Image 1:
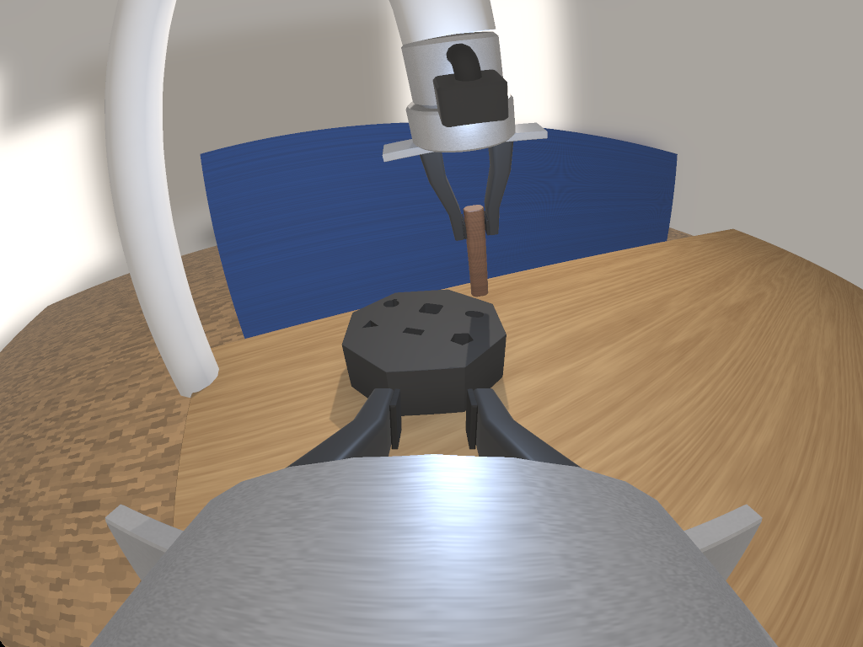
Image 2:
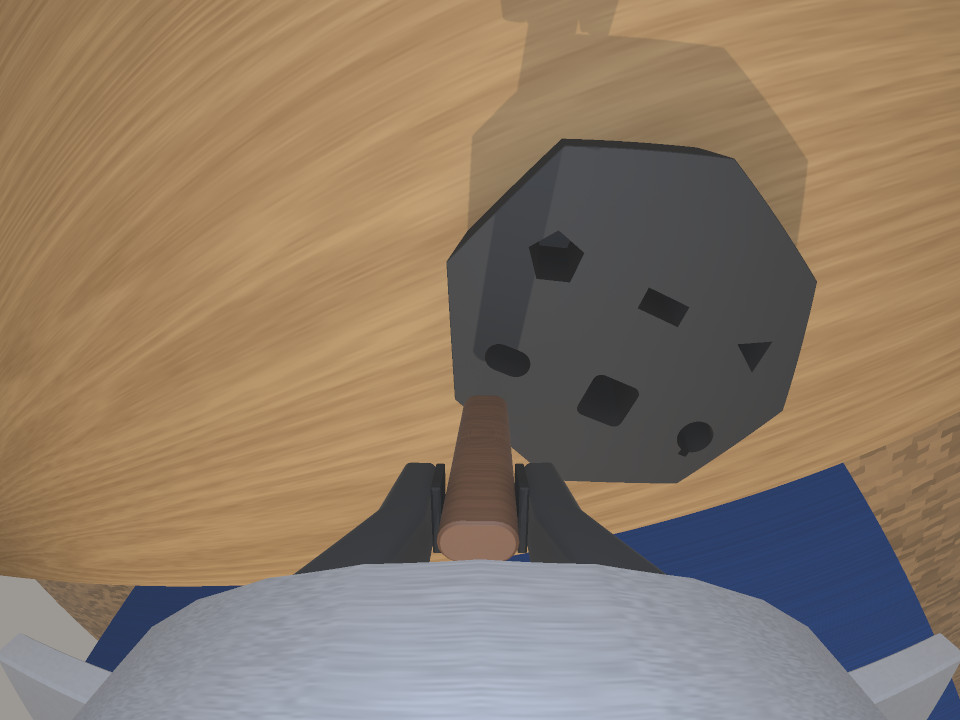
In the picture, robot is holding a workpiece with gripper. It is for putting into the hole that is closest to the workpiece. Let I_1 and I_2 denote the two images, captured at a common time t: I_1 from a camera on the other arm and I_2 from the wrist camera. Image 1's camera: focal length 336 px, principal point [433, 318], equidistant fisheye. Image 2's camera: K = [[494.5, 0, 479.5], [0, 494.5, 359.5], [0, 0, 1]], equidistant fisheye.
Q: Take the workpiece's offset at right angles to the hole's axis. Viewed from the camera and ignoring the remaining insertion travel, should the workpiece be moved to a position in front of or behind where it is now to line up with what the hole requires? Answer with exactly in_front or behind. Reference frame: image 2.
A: in_front
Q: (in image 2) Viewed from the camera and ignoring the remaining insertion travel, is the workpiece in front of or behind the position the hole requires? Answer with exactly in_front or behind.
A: behind
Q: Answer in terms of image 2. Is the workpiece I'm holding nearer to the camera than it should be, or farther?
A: It's farther than it should be.
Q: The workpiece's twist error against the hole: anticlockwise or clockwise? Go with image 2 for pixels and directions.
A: The twist error is anticlockwise.
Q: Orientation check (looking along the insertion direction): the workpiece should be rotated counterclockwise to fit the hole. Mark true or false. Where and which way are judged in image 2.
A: False
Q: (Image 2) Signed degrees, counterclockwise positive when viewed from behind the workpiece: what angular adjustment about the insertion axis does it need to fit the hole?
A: -22
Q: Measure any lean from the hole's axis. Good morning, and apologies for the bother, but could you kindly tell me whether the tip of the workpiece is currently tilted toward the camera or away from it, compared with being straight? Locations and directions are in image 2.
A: Away
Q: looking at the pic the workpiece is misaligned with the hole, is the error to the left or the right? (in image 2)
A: to the left
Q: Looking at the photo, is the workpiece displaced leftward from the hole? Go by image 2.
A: Yes
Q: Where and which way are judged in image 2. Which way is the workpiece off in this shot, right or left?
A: It's off to the left.
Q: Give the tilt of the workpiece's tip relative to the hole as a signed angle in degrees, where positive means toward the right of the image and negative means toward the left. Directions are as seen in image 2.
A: -3°
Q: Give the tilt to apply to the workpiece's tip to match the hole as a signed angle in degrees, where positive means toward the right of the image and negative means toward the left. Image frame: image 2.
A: +3°
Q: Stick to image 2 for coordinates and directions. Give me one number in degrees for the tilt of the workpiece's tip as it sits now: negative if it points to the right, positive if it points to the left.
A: +3°
